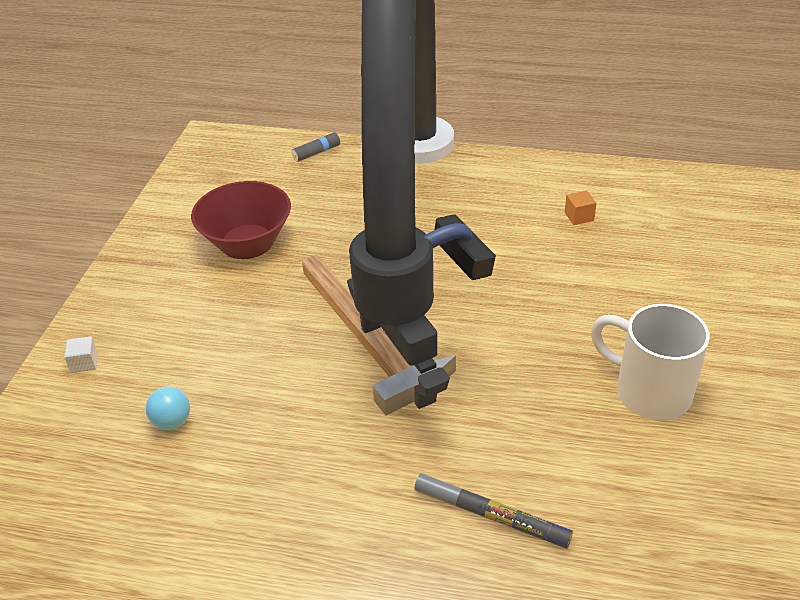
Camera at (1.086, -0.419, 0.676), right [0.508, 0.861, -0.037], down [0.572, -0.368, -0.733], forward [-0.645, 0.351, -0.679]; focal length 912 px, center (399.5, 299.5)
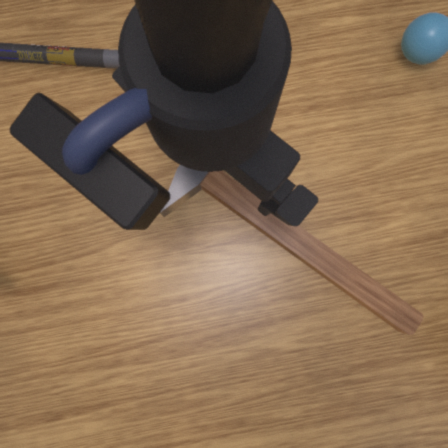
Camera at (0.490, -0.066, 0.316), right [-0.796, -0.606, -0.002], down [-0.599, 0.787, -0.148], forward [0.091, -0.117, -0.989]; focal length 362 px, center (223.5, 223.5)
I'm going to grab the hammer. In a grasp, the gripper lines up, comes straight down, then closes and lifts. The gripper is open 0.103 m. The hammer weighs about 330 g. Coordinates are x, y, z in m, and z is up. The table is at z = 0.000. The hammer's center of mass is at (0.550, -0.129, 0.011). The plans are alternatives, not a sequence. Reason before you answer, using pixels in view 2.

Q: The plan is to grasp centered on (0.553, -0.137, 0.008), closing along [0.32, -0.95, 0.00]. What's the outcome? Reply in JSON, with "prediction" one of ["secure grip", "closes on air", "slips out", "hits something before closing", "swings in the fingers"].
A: Open fingertips: (198, 224) and (235, 116)
Their height above the table: 0.008 m
Way in: clear.
The fingers overlap it by 0.015 m from their tips.
Width at the pads: 0.055 m
Once gripped, the pads press on it about 15° from head-on.
Weight: about 330 g
Center of mass: (213, 177), 0.012 m horizontally from the middle of where it's gripped
The pads can hold that.
Answer: {"prediction": "secure grip"}

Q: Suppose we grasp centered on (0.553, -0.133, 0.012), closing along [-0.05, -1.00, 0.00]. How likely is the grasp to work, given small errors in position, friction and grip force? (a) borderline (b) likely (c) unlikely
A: Open fingertips: (174, 216) and (251, 127)
Their height above the table: 0.012 m
Way in: a finger hits the hammer at (159, 212).
Answer: c
